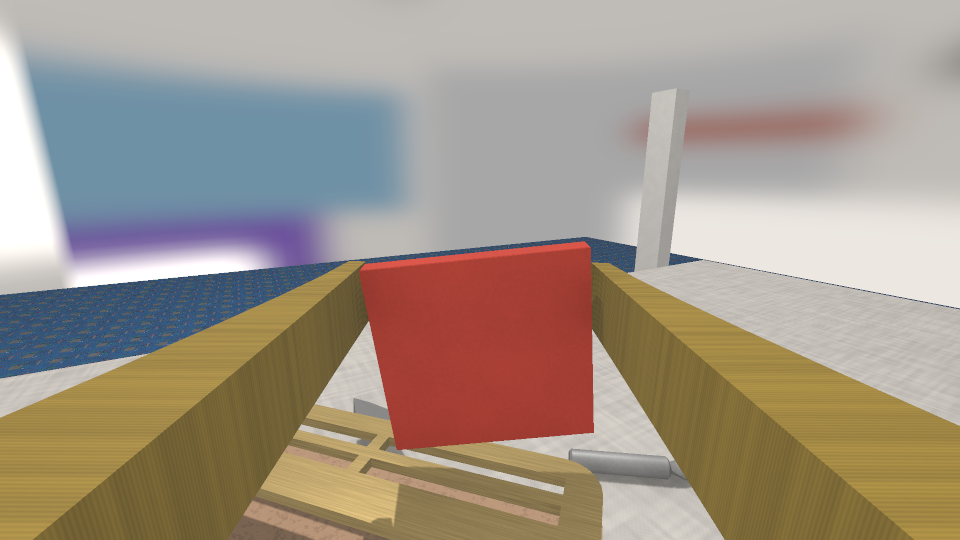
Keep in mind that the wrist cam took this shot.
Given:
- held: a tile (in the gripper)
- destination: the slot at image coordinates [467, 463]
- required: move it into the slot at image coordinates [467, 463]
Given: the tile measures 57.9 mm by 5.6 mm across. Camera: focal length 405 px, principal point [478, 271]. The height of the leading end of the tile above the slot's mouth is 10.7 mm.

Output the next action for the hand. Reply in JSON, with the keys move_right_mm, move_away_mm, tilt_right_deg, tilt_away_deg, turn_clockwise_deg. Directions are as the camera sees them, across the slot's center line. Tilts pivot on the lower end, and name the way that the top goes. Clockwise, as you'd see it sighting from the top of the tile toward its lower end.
{"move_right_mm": -8.0, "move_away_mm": 1.2, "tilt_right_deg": 6, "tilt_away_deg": 5, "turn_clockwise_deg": 18}
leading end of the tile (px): [494, 435]
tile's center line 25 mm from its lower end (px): [485, 362]
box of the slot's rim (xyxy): [378, 437, 565, 494]
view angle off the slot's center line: 51°
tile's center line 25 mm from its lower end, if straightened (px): [495, 358]
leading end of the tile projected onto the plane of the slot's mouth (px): [493, 466]
